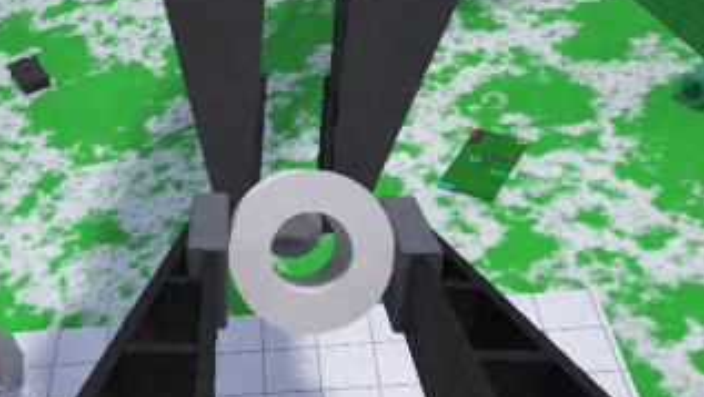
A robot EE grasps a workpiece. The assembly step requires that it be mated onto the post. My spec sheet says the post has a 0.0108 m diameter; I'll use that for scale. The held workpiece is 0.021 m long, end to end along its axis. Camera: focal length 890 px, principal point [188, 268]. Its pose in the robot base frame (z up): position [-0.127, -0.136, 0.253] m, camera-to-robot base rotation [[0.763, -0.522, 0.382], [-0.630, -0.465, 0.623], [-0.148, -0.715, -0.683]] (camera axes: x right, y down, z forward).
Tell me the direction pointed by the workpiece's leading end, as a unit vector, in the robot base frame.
[0.47, 0.64, -0.61]
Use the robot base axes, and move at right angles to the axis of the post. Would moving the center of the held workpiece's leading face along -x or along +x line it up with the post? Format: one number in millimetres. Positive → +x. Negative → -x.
0.2
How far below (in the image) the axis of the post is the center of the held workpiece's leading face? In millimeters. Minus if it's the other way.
1.6
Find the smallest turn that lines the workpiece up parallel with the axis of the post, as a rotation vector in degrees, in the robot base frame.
[0, 0, 0]
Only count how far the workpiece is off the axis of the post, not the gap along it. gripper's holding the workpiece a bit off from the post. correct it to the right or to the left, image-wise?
to the left
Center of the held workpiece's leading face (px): [298, 240]
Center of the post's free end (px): [291, 228]
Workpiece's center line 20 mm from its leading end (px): [310, 252]
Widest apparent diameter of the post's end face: 40 px
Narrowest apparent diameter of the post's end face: 40 px
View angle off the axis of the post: 5.7 deg
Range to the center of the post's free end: 15.2 cm
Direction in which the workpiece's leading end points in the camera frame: [0.04, -0.11, 0.99]
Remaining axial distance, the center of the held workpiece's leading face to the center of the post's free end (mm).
Hard to tell from nearly end-on: probably 0 to 12 mm. A side view would settle it.
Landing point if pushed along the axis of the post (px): [295, 237]
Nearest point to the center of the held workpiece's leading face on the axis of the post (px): [294, 231]
